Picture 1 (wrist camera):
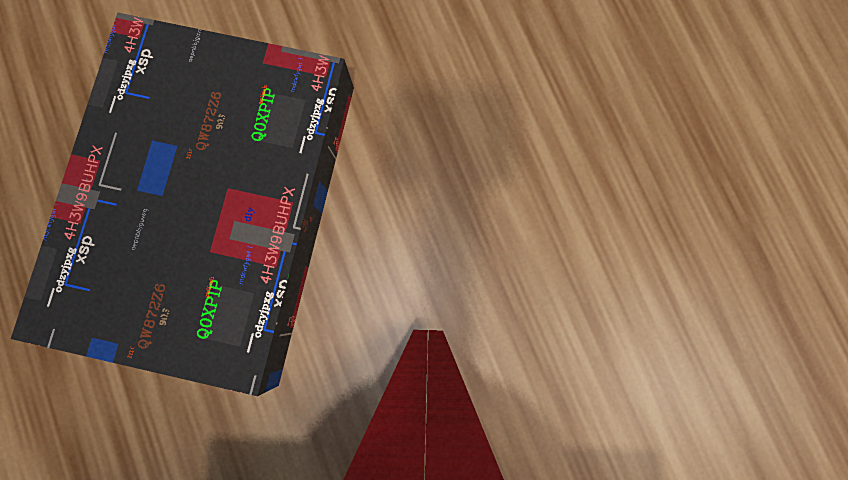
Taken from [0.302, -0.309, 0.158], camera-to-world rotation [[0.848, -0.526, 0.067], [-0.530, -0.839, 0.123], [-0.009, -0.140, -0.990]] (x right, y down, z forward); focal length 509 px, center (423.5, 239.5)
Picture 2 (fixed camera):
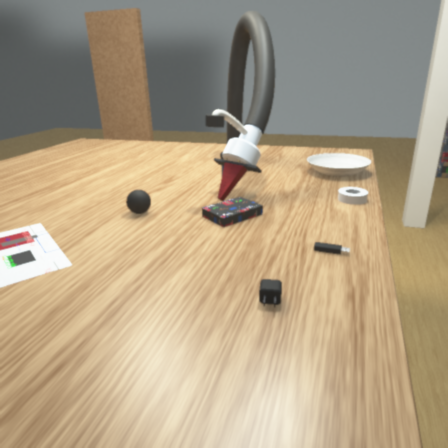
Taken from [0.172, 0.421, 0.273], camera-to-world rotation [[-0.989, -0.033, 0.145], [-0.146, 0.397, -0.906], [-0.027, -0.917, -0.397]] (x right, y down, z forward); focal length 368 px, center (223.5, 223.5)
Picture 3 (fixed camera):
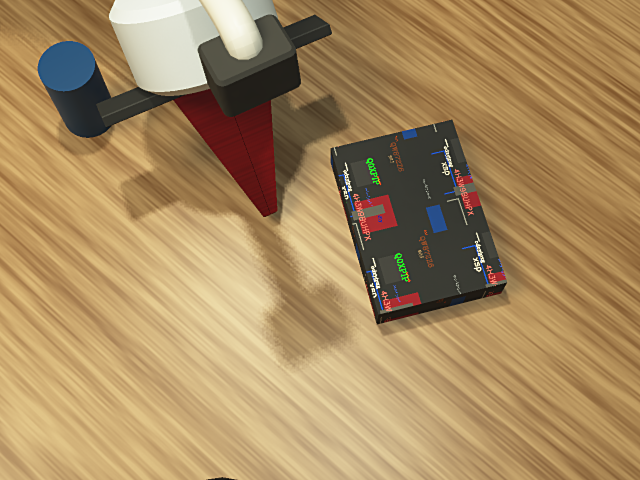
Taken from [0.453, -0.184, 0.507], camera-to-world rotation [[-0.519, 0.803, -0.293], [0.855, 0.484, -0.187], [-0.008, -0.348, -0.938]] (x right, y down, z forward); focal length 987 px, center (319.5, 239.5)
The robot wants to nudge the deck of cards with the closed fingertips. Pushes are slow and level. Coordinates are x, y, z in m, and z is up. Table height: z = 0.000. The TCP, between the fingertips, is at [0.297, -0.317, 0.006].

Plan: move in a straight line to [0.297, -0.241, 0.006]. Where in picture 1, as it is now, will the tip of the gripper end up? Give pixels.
[297, 135]

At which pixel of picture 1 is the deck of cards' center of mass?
[199, 201]

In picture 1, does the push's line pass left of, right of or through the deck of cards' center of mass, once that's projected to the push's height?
Right of it

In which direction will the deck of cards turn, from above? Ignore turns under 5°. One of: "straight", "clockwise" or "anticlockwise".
anticlockwise

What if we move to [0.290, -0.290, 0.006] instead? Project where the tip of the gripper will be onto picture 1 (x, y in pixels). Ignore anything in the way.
[359, 277]
